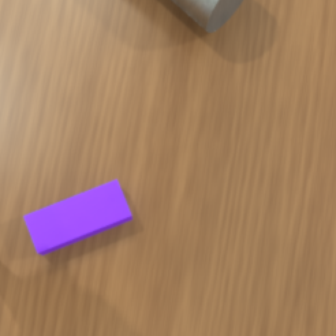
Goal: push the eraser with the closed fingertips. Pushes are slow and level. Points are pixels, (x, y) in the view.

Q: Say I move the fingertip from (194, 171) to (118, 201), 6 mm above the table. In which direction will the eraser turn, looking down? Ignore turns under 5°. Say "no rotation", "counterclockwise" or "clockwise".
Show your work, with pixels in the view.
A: In the view, it goes mostly left.
The center of mass is at (79, 217).
The push's line passes through the center of mass.
Pushing left, through the center of mass, slides it with almost no turn.
Answer: no rotation
